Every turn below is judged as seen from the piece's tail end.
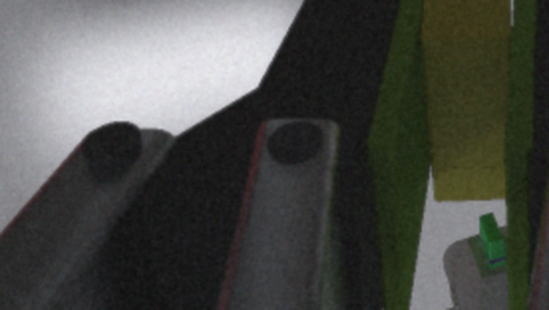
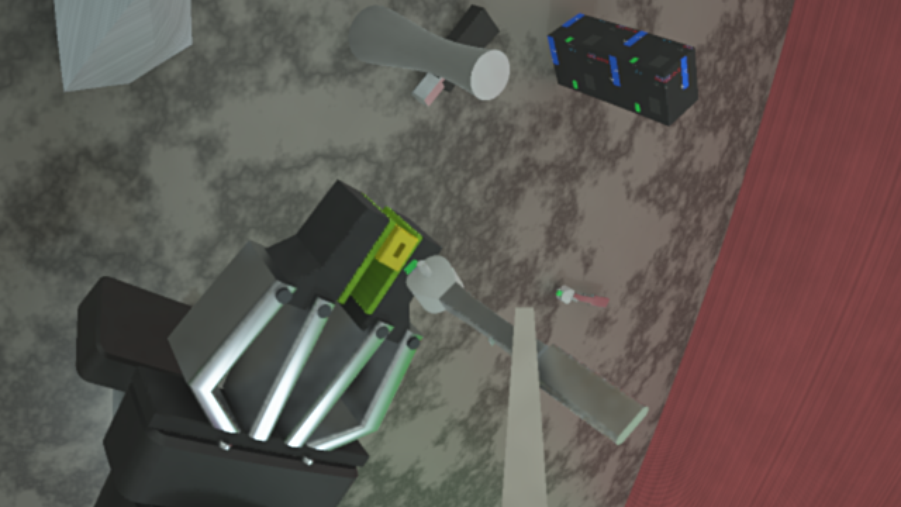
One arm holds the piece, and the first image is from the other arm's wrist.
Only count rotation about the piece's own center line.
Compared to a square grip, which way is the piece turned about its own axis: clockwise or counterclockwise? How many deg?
counterclockwise, 25.1°
